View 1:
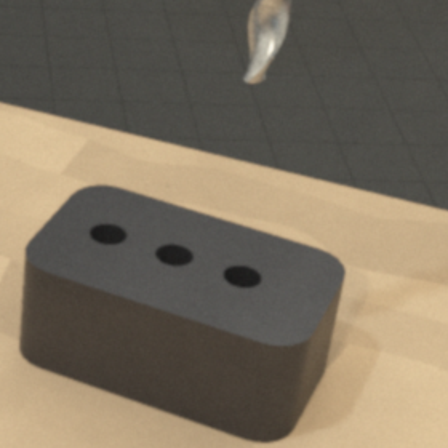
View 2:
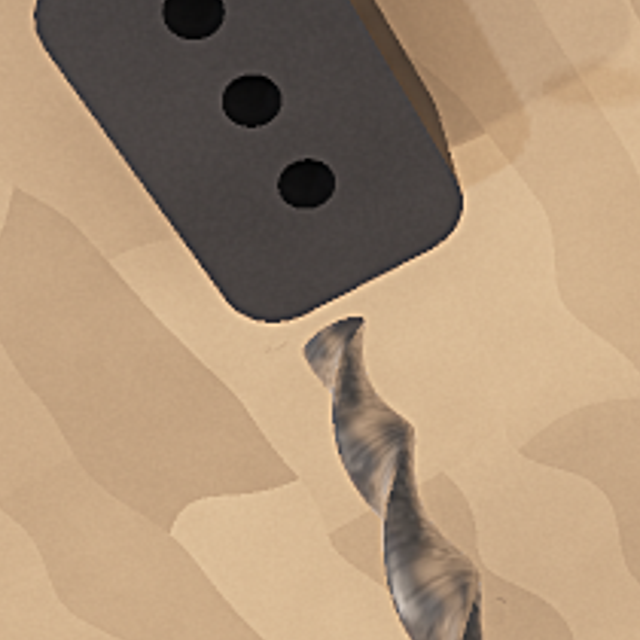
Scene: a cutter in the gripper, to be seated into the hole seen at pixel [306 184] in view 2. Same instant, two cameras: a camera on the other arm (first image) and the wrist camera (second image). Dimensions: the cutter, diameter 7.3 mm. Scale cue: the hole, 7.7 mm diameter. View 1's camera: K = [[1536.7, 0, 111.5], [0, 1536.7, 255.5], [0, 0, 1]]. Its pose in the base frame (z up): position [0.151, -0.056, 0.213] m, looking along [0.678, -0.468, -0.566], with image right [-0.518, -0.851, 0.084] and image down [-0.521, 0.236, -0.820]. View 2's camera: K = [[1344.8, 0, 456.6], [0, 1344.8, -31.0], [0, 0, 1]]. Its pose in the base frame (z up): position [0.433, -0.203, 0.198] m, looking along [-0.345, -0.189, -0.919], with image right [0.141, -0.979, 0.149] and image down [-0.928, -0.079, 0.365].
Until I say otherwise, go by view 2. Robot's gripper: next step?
Tilt the cutter's back end 10° left, pivoting on its leading end. Move the cutter 1 mm left and 6 mm away from the camera. Then push it straight in.
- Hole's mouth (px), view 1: (242, 276)
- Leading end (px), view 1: (254, 77)
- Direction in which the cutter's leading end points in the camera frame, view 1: [-0.19, 0.87, 0.45]
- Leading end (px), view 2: (334, 336)
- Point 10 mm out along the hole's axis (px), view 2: (310, 224)
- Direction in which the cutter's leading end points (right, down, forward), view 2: [-0.31, -0.32, 0.89]
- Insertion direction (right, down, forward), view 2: [-0.15, -0.36, 0.92]
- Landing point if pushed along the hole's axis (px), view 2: (314, 144)
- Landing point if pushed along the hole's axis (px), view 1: (226, 260)
